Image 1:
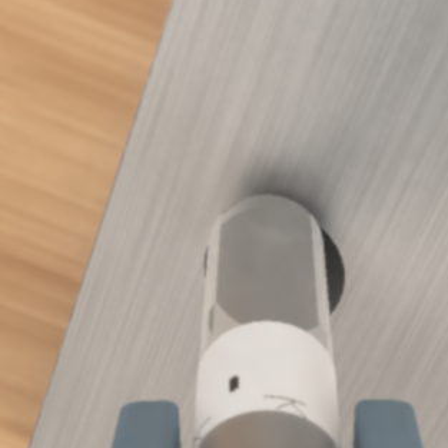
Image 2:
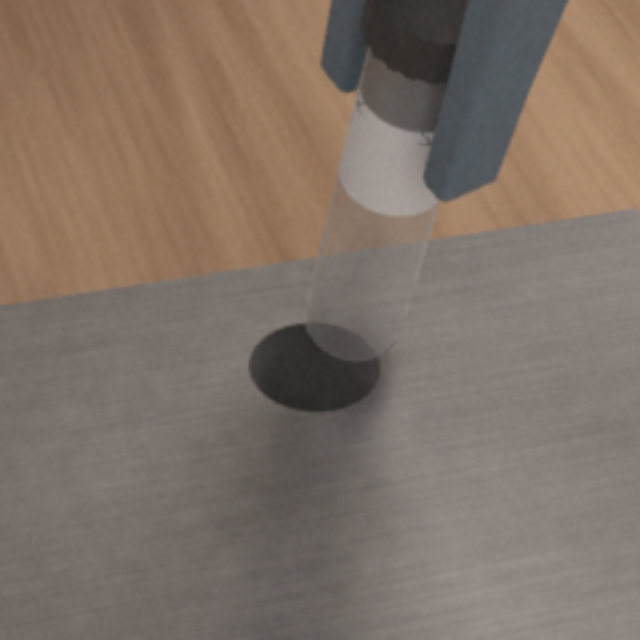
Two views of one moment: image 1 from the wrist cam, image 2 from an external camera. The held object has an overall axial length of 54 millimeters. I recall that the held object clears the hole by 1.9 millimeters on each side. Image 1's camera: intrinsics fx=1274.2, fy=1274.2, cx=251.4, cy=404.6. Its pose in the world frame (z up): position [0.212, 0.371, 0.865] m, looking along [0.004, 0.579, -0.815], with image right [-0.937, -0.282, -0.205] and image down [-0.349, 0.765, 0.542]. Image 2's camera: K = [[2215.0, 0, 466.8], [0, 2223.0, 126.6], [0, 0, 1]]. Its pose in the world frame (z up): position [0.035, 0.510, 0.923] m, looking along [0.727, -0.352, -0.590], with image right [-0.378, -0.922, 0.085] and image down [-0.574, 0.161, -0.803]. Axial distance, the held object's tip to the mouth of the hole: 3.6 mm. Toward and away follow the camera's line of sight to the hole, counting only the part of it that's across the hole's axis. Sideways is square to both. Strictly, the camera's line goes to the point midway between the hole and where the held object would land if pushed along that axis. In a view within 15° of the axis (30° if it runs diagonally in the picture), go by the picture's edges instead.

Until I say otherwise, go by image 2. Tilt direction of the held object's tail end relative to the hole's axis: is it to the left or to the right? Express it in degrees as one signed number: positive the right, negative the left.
7

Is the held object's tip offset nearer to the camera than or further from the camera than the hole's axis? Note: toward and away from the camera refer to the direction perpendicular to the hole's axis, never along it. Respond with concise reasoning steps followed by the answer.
Image 2: tip at [351, 325], hole at [314, 366]
Image 1: tip at [265, 243], hole at [273, 273]
Let g be the gap along the axis, d the offset away from image 2's camera, and s the offset to the right in image 2
s ≈ 4.0 mm
In image 2 it looks 5.0 mm out along the axis: 0.74 g + 0.68 d - 0.01 s = 5.0
In image 1 it looks -2.0 mm across the axis (right is positive): -0.94 d + 0.33 s = -2.0
Solving: g = 3.6 mm, d = 3.5 mm
=> further

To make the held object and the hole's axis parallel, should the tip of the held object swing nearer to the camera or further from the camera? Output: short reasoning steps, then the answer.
If it were straight, the held object would be seen about 49° from end-on
It's seen about 40° from end-on
Its tail end leans 49 - 40 = 9° nearer to the camera, so its tip points further from the camera
=> nearer
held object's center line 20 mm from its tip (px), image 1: [266, 343]
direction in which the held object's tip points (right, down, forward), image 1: [0.01, -0.56, 0.83]
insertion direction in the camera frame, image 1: [0.20, -0.54, 0.82]
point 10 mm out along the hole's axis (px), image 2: [318, 302]
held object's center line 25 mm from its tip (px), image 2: [389, 183]
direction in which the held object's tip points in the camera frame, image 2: [-0.21, 0.69, 0.70]
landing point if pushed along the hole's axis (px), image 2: [349, 348]
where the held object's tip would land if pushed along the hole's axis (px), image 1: [272, 228]

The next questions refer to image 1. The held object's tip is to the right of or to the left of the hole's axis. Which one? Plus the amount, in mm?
2.1 mm left

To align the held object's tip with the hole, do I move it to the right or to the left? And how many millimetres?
2.1 mm right

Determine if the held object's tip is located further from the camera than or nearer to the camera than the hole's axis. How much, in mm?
4.9 mm nearer
